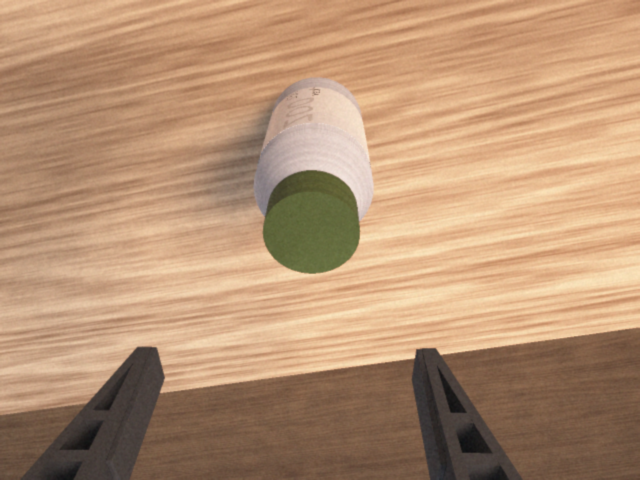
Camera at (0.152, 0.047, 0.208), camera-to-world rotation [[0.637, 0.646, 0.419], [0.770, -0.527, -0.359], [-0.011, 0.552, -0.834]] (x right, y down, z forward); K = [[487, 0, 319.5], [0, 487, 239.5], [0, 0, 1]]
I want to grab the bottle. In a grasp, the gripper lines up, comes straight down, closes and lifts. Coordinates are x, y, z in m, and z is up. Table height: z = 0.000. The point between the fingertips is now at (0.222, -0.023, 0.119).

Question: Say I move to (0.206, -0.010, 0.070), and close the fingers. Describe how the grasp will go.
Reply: It's held firmly, and lifts cleanly.

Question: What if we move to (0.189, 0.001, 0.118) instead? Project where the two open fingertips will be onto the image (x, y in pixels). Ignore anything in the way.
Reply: (115, 232) and (420, 233)

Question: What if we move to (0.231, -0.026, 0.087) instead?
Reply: (203, 307) and (407, 308)

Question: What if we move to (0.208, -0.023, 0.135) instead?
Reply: (92, 384) and (389, 386)

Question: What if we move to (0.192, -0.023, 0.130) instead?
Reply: (40, 327) and (344, 329)

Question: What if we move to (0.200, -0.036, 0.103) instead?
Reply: (87, 298) and (322, 299)

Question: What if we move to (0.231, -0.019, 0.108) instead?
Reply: (204, 346) and (437, 347)

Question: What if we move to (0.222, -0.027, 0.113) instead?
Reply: (158, 354) and (399, 355)

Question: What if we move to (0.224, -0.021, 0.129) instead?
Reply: (161, 394) and (430, 396)
